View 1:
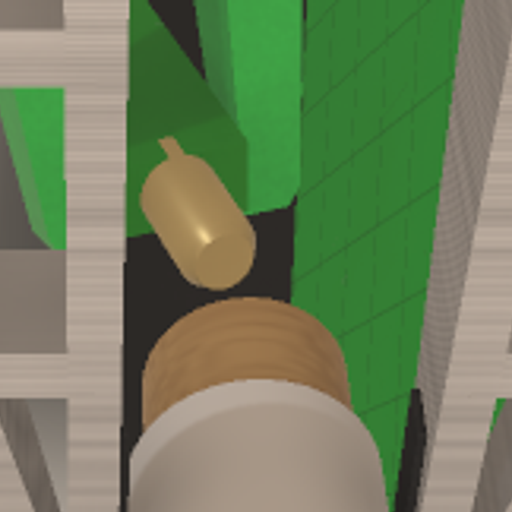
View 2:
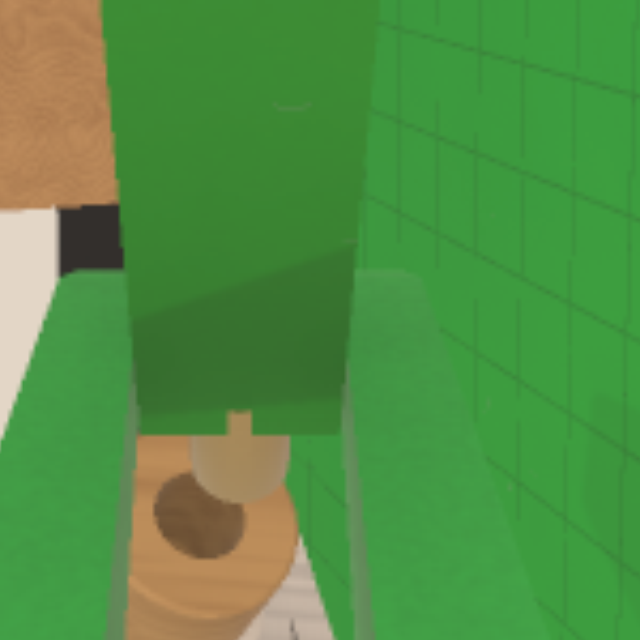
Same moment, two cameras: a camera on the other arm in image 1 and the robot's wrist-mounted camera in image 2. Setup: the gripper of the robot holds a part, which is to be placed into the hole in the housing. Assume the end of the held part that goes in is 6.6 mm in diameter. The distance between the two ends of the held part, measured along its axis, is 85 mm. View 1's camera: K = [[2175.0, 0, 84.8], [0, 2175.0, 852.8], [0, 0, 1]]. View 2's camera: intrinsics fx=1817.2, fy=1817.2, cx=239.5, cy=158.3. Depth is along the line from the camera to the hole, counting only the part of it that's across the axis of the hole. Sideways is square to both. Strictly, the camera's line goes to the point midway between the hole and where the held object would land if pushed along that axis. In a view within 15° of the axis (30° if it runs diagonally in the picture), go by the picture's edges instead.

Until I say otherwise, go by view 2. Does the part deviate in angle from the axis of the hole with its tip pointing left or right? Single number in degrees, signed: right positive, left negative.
14.6
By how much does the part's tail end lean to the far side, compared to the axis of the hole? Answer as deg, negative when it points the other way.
-10.2
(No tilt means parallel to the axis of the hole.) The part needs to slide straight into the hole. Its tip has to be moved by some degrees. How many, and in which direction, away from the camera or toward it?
10.2 degrees, toward the camera.
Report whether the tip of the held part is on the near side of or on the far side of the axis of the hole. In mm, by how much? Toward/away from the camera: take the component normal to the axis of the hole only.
2.9 mm to the near side
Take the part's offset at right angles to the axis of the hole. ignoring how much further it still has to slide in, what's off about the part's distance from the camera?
it's too close
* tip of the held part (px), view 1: (224, 262)
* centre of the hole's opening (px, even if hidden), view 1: (244, 383)
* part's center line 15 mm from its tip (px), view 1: (162, 168)
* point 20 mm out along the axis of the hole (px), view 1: (232, 243)
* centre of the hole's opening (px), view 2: (200, 515)
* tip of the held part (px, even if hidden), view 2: (240, 469)
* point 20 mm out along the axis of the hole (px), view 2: (287, 381)
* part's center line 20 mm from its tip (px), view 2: (240, 315)
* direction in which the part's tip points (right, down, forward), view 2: [0.00, 0.59, 0.80]
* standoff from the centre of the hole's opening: 12.6 mm
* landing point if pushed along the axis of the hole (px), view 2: (187, 548)
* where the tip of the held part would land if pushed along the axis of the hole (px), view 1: (231, 352)
